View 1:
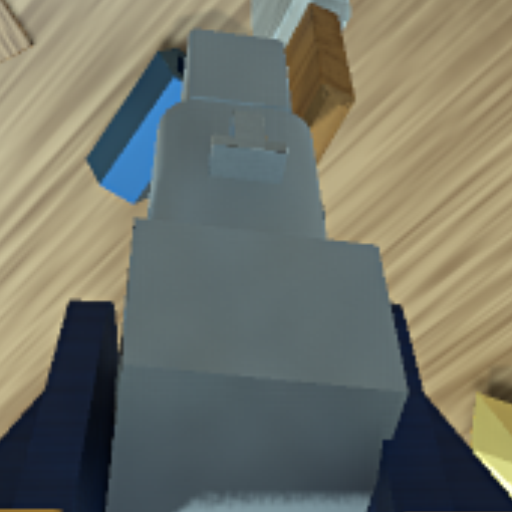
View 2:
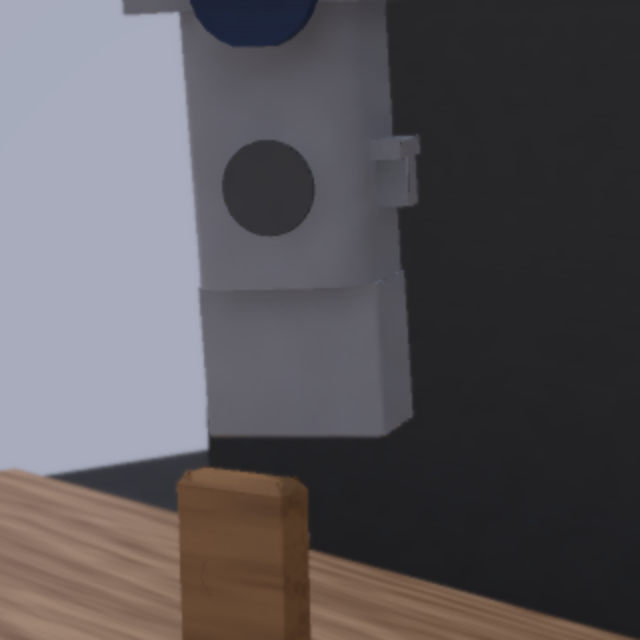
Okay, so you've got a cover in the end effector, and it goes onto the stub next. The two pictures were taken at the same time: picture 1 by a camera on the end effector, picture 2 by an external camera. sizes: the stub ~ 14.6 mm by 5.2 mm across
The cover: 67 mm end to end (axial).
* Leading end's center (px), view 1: [225, 110]
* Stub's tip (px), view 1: [314, 140]
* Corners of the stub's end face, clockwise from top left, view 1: [324, 92], [351, 104], [303, 185], [278, 174]
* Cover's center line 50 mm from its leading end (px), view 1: [233, 371]
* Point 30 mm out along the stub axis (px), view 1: [330, 266]
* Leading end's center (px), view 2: [312, 427]
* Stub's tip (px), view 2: [241, 474]
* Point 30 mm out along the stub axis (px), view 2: [234, 202]
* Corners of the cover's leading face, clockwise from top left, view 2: [207, 437], [243, 417], [414, 416], [386, 437]
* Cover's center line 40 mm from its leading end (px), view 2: [287, 75]
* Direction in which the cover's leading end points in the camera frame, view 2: [0.06, 0.98, 0.19]
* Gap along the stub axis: 3.2 mm
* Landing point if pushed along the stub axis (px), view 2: [312, 454]
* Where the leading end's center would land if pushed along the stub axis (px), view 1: [225, 99]

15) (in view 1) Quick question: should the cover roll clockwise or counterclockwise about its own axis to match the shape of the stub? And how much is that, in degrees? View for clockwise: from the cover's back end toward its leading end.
Clockwise, 17 degrees

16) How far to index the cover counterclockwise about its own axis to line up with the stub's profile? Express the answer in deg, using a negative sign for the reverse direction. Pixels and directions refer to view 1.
-17

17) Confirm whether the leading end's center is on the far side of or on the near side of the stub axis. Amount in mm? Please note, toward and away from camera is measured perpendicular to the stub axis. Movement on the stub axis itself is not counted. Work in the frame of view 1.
Near side, 6.9 mm

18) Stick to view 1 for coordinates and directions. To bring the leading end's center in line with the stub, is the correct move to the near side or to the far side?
Far side

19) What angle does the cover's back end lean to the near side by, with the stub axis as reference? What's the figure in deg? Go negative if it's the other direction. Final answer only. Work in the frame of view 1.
-3

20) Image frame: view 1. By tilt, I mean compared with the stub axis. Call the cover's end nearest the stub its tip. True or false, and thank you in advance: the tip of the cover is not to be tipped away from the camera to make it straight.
False

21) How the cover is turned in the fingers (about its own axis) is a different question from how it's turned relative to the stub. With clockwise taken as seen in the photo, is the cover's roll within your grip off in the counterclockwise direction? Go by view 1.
No

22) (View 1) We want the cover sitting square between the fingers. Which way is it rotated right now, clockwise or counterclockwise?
Right now it's rotated clockwise, by 8°.

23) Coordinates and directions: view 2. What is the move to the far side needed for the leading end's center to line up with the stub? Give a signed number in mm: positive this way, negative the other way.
-10.6
